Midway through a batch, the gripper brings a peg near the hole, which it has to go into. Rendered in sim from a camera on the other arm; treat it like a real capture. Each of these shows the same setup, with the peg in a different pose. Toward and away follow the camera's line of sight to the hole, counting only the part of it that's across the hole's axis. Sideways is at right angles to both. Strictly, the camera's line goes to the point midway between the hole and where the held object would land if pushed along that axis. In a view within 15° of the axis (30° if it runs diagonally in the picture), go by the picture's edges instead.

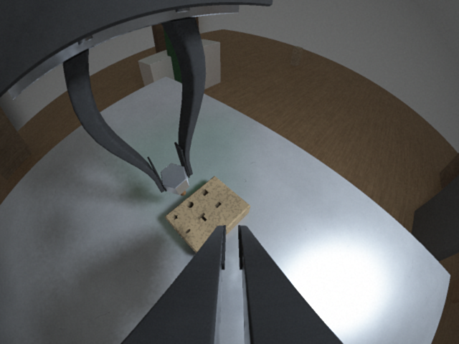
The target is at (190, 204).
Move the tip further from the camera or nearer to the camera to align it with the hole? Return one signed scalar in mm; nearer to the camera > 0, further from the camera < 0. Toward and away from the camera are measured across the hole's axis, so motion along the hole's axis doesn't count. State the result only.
2.6
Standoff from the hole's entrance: 24.2 mm

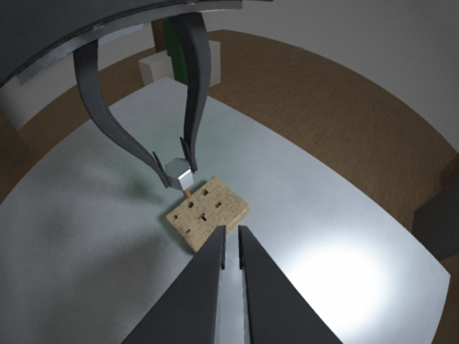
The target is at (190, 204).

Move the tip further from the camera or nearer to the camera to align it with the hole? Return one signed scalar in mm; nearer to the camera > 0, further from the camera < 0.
-3.8

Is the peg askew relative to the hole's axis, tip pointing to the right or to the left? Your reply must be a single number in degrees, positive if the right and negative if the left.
0
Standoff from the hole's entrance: 25.5 mm

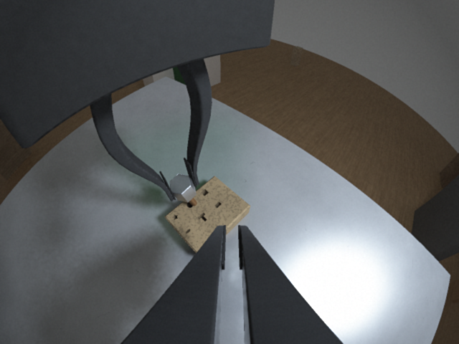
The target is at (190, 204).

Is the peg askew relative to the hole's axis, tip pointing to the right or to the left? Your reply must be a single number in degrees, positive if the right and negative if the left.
8
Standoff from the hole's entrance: 2.4 mm

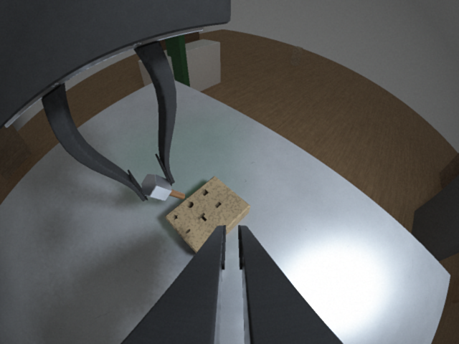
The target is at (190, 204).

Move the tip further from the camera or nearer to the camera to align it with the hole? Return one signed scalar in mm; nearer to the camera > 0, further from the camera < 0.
2.3

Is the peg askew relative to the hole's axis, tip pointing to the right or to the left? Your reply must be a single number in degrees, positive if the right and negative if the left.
30
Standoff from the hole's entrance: 18.3 mm

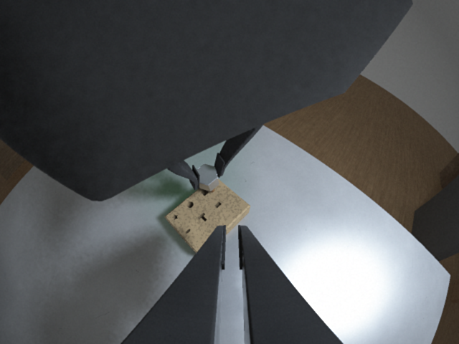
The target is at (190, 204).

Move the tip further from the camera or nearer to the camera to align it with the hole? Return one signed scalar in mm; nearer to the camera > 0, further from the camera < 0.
9.5

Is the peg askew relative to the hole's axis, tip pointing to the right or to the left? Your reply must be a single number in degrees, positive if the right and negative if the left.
5
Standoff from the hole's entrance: 2.8 mm

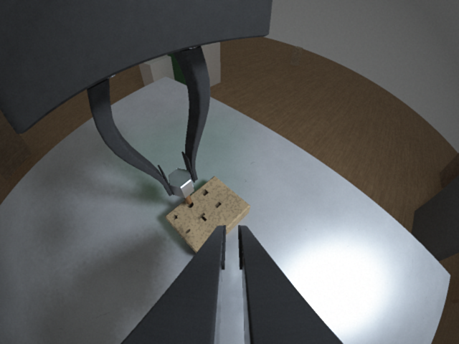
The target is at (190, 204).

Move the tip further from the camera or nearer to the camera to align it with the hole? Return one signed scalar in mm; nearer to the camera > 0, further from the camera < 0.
0.0

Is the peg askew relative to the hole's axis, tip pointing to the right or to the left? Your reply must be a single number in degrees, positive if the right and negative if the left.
0
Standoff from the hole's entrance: 7.2 mm

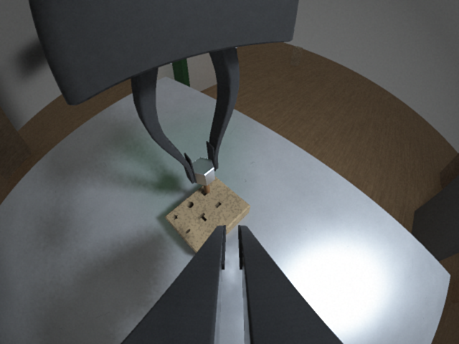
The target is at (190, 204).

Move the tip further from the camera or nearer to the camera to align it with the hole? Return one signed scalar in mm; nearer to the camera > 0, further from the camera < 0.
8.9

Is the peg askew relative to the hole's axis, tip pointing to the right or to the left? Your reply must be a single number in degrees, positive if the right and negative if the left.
0
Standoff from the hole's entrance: 2.8 mm

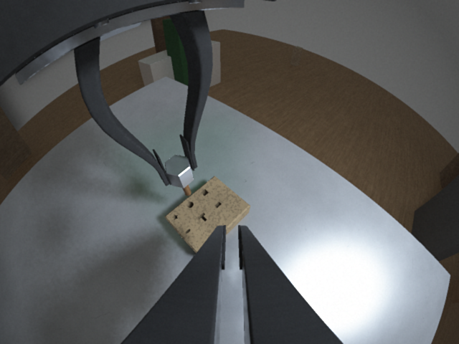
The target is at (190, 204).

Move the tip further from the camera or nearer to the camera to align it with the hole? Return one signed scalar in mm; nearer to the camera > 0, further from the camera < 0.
-1.3

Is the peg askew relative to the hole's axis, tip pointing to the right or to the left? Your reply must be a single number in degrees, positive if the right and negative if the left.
1
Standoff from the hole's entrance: 26.5 mm
